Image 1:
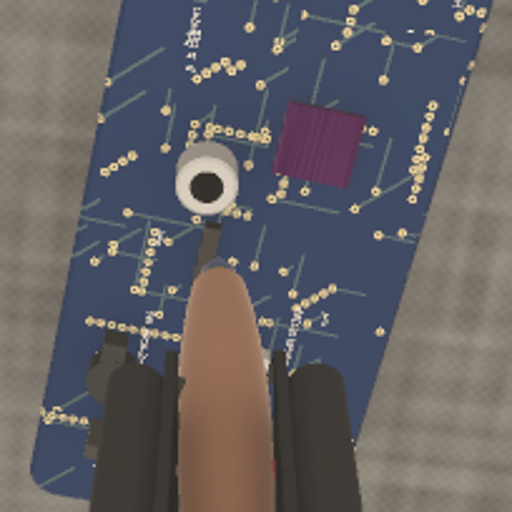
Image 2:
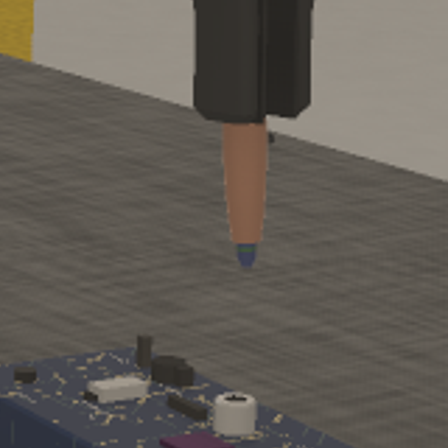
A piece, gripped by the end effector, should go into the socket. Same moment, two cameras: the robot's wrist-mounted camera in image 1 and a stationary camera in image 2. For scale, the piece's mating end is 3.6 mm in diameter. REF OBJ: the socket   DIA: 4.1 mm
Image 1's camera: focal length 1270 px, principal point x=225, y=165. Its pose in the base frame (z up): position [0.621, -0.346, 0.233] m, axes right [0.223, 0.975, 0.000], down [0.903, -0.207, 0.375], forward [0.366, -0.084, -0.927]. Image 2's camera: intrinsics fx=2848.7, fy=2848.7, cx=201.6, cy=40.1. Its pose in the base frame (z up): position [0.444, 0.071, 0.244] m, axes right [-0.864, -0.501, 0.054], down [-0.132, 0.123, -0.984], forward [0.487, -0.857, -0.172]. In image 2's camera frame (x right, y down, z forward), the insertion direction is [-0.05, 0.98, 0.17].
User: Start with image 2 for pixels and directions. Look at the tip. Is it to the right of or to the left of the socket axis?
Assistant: right
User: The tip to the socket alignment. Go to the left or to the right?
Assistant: left
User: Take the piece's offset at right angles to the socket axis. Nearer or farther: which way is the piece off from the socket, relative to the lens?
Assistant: Nearer
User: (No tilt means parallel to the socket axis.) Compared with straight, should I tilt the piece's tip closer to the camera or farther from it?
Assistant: Farther from the camera.
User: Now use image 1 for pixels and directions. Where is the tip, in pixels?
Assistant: x=218, y=265
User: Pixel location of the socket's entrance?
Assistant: x=206, y=187
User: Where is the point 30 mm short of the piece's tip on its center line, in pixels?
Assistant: x=225, y=461
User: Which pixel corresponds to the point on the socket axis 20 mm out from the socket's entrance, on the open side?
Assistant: x=204, y=262
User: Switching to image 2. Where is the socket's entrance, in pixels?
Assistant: x=235, y=398
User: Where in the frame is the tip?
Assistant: x=246, y=266
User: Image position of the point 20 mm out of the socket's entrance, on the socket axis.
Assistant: x=241, y=290
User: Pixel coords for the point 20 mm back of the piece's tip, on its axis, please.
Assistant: x=244, y=154
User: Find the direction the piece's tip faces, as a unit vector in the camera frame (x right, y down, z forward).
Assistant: [0.02, 0.99, 0.14]
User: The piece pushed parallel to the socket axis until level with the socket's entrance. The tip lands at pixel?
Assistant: x=238, y=403
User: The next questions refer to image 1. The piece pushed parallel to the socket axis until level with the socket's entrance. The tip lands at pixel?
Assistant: x=219, y=170
